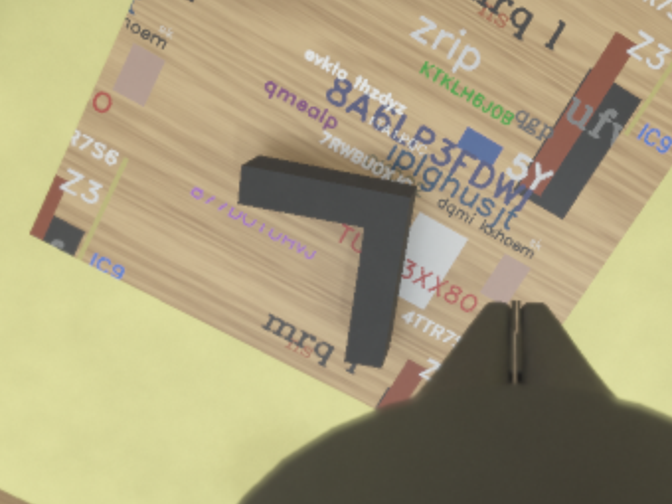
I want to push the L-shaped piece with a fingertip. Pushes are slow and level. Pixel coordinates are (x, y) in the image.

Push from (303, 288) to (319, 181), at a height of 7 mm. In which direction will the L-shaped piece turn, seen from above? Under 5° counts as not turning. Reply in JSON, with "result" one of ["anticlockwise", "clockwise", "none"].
{"result": "clockwise"}
